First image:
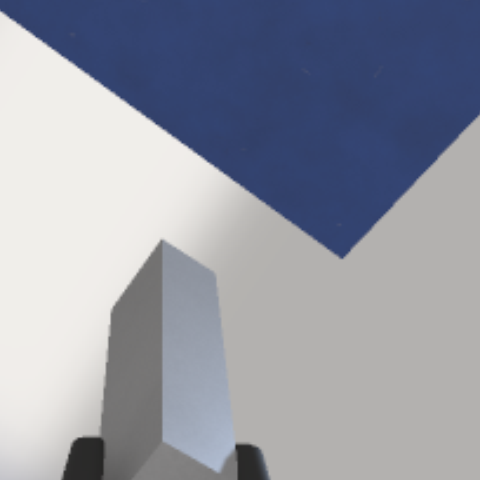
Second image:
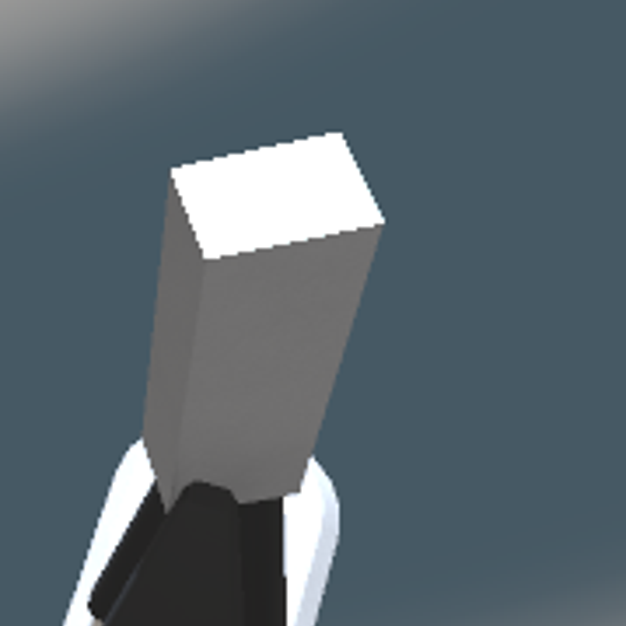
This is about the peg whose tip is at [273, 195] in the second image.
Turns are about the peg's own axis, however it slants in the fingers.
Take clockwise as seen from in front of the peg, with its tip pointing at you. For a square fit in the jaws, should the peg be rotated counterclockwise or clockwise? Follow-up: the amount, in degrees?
31 degrees clockwise
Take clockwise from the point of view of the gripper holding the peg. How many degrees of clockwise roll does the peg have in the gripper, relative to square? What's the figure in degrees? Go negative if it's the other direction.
31
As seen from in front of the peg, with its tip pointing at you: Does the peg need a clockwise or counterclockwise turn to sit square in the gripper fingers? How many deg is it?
31 degrees clockwise
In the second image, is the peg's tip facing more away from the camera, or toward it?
toward
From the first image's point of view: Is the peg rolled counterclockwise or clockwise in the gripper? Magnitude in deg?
31 degrees clockwise
